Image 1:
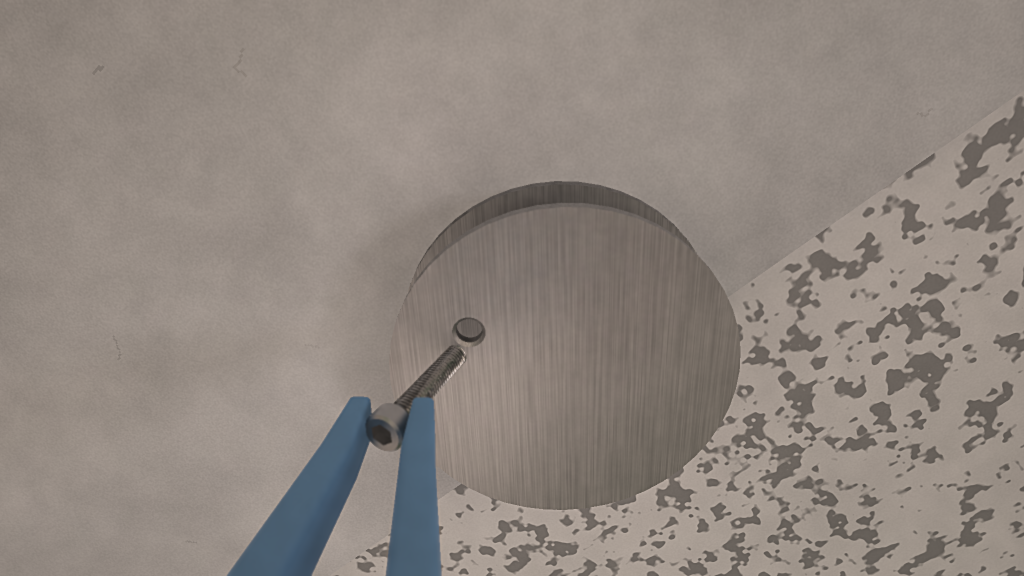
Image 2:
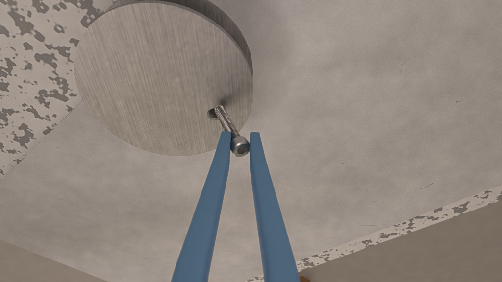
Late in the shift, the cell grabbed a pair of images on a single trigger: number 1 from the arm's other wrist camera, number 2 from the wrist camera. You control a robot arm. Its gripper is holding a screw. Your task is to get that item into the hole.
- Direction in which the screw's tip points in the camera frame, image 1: [0.37, -0.38, 0.85]
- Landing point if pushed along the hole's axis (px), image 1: (457,350)
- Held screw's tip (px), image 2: (219,109)
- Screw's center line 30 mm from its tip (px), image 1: (396,419)
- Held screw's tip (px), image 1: (456,354)

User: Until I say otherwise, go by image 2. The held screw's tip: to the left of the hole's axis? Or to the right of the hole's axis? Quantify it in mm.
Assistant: Right, 2.3 mm

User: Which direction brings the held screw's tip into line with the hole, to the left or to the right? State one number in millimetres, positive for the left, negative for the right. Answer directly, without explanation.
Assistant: 2.3

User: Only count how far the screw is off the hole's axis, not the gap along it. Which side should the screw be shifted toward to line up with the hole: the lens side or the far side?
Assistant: the far side
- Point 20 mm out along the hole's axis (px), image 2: (211,137)
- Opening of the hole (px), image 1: (468,332)
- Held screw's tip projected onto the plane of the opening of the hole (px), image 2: (219,106)
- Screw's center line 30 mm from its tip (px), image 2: (237,142)
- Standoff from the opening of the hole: 2.4 mm
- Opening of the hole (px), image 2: (214,114)

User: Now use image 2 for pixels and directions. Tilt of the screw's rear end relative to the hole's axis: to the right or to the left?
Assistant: Right

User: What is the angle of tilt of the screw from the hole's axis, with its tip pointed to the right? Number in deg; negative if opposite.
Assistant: -21
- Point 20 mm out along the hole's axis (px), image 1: (463,373)

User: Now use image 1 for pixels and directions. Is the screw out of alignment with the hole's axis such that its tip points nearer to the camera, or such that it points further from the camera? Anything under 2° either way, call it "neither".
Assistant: Nearer

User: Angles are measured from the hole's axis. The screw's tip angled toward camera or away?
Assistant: toward
